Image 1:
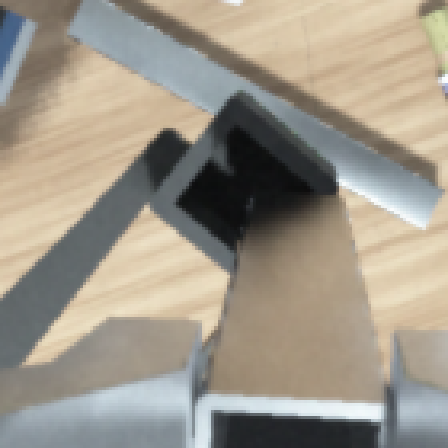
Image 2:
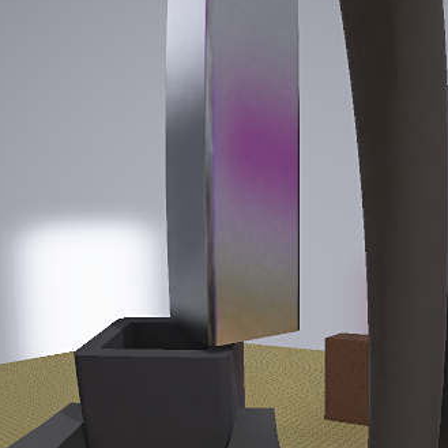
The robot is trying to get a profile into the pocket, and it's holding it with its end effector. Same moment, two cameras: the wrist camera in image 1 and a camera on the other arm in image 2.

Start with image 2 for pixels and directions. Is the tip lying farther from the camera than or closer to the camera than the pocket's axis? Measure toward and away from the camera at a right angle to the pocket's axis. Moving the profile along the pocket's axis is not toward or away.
Closer
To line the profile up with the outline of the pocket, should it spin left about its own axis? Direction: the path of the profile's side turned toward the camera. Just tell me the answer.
Yes
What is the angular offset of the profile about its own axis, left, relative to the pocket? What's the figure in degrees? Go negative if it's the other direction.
-36
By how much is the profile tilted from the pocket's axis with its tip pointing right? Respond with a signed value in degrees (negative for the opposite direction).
0
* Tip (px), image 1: [295, 240]
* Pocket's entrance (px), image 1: [244, 196]
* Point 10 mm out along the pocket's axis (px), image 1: [241, 204]
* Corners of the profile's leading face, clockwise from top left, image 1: [251, 189], [345, 196], [338, 290], [246, 283]
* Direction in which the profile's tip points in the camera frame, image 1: [-0.02, -0.33, 0.94]
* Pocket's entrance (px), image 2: [165, 334]
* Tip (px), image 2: [232, 327]
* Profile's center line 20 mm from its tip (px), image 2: [230, 193]
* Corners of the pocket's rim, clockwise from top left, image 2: [99, 348], [131, 321], [222, 321], [208, 349]
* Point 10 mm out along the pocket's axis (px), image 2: [161, 270]
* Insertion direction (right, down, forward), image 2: [0.01, 0.98, 0.22]
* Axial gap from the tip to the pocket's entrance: 1.1 mm
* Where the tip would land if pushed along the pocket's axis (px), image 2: [233, 334]
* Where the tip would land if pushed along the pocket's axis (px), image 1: [295, 239]
